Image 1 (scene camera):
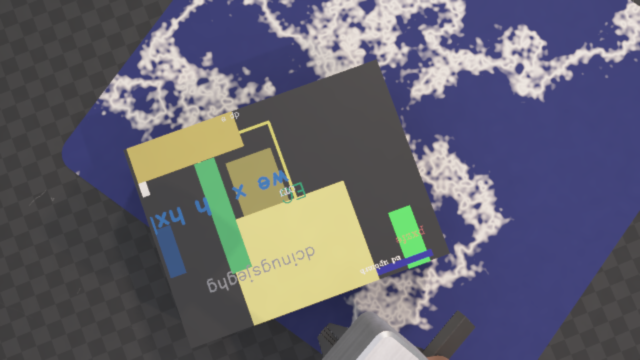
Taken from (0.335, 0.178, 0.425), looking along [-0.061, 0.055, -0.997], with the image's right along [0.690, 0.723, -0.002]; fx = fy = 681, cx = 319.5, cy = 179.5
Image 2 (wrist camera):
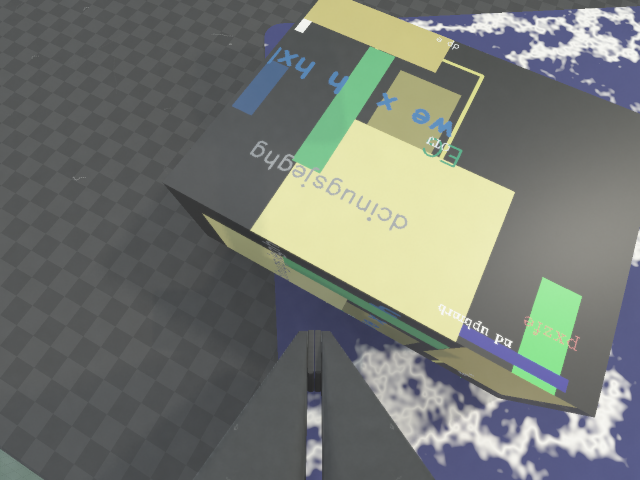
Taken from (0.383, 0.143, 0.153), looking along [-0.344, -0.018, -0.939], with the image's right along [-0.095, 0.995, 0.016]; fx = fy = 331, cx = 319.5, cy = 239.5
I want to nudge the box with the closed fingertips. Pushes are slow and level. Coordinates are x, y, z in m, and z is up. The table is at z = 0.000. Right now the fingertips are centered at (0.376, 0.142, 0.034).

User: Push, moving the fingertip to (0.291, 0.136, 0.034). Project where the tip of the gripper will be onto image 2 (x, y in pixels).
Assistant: (319, 133)

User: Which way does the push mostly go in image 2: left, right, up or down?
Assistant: up

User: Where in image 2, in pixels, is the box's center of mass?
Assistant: (407, 186)

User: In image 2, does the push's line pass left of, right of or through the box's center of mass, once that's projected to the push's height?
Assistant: Left of it

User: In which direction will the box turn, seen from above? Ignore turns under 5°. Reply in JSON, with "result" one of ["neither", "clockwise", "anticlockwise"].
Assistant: {"result": "clockwise"}

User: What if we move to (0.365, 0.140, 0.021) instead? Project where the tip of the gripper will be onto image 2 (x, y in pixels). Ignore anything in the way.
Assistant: (310, 310)
